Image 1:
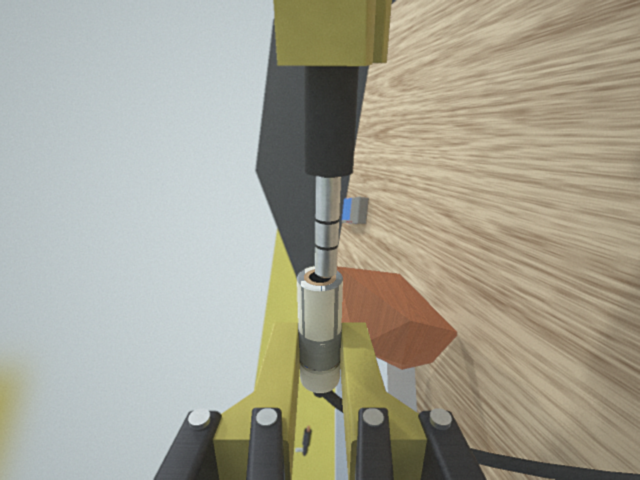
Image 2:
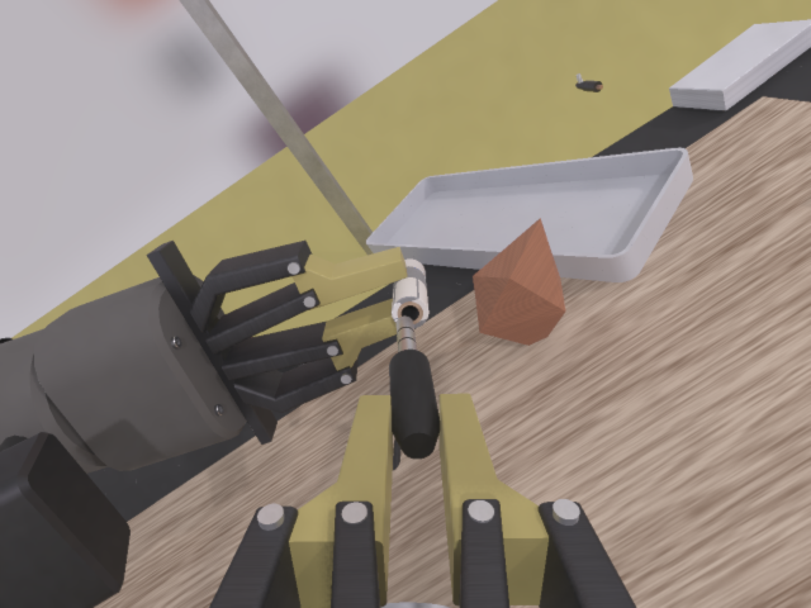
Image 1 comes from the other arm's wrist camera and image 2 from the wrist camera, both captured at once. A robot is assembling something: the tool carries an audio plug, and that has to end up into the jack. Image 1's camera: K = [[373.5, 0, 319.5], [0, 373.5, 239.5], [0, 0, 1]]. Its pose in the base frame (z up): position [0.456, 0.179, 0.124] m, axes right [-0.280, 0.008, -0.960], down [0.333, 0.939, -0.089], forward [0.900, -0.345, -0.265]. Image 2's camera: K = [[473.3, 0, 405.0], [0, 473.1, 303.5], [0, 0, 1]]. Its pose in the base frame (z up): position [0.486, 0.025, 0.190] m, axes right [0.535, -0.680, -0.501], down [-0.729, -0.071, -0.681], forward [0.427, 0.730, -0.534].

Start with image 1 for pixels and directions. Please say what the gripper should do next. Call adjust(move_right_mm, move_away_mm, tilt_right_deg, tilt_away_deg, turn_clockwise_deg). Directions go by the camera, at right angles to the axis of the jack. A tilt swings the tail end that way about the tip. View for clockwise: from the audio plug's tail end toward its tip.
adjust(-1.7, 2.8, -1, -3, 0)
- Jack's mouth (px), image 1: (319, 277)
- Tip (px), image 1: (325, 274)
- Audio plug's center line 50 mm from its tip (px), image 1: (330, 87)
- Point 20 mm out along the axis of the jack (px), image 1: (319, 215)
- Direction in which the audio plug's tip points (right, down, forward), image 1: [-0.02, 0.92, 0.39]
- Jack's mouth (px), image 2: (410, 313)
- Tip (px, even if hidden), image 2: (404, 322)
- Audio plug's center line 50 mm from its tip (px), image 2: (413, 406)
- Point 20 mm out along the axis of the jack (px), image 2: (410, 339)
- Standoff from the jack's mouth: 2.7 mm
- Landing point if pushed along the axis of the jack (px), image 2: (404, 319)
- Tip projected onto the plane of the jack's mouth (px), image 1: (325, 282)
